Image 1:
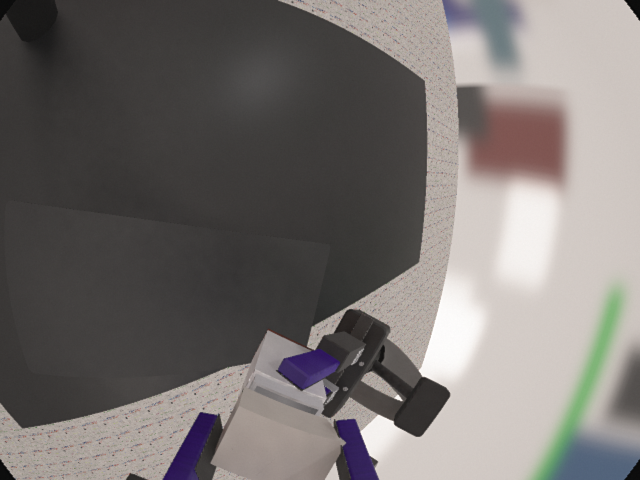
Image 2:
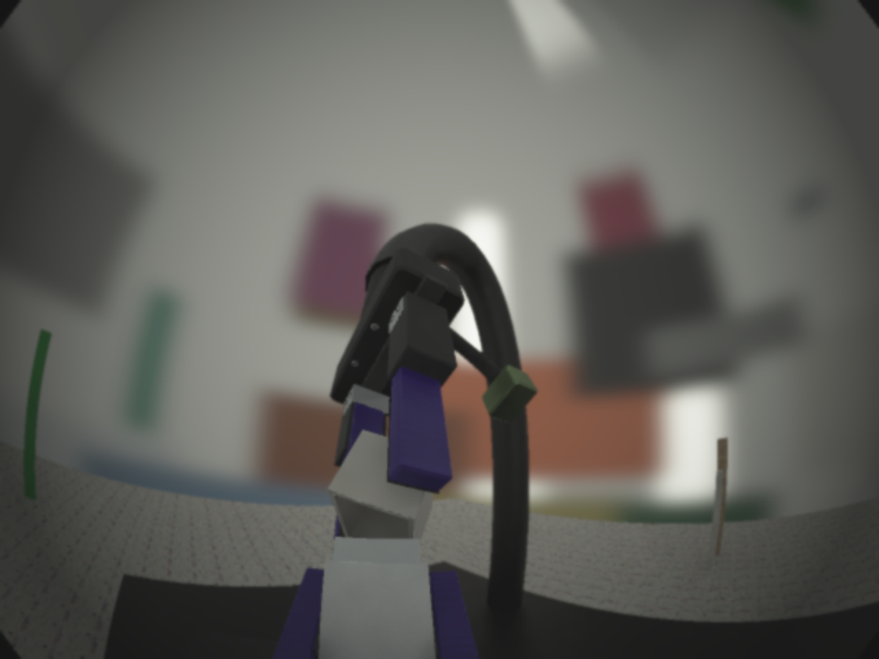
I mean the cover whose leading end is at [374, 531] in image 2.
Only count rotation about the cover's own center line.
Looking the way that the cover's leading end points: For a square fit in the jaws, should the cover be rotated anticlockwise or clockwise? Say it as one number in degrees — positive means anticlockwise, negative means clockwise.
25
